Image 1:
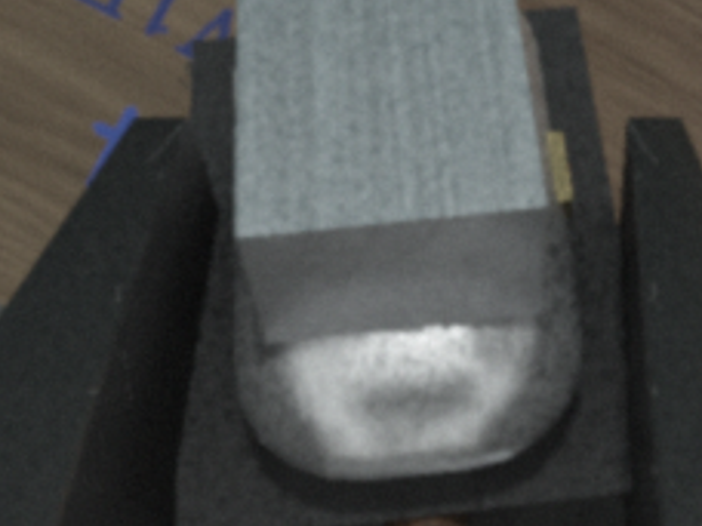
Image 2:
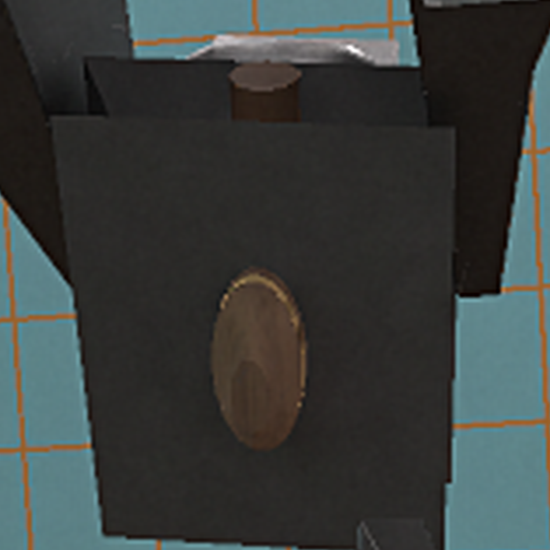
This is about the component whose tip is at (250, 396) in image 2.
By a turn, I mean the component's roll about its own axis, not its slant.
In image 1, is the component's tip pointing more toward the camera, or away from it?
away
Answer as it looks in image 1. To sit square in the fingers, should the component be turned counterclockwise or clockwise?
clockwise
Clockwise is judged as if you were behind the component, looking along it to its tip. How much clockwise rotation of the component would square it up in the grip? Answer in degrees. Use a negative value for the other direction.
7
